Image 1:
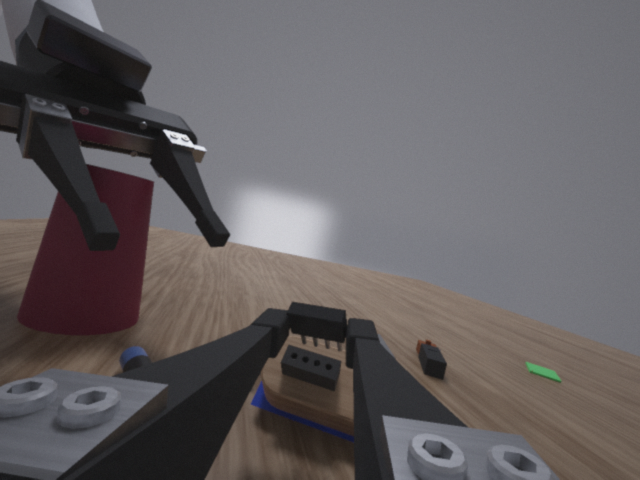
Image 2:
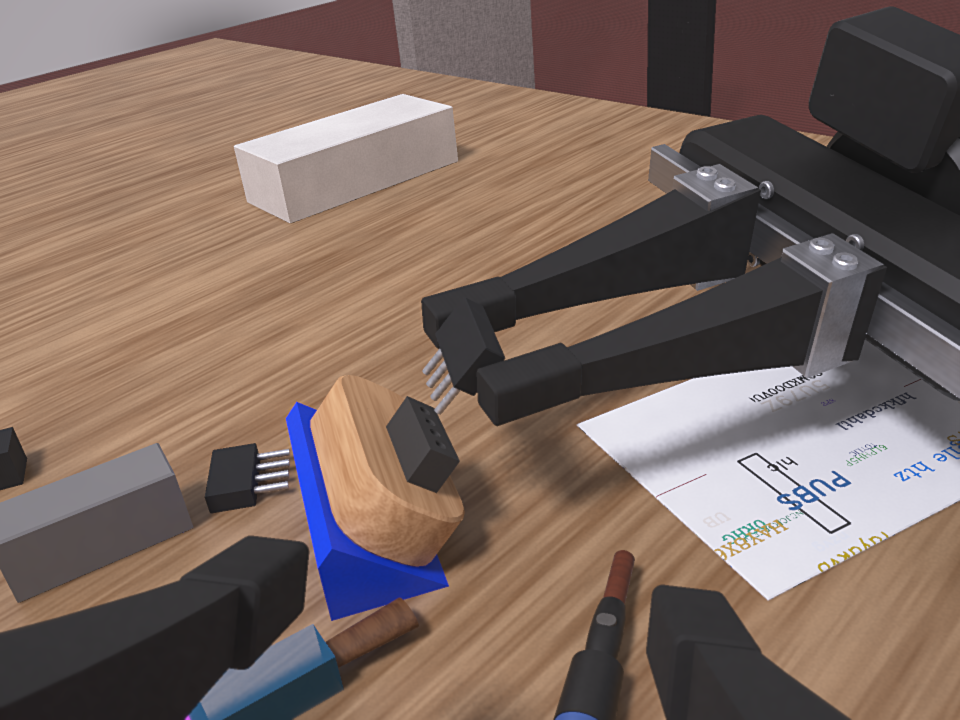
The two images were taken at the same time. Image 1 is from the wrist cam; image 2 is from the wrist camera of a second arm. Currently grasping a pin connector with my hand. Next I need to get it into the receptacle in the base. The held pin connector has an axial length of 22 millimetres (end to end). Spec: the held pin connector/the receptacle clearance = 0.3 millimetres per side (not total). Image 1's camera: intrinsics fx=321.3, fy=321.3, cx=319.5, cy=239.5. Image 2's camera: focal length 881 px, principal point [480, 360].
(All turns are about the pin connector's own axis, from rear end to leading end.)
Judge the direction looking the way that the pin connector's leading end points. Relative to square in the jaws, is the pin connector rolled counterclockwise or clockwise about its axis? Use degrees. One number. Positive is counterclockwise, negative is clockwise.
-9

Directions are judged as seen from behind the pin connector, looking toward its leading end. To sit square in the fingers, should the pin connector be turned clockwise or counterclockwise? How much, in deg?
9° counterclockwise

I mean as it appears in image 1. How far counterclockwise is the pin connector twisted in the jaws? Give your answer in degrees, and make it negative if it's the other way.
-9
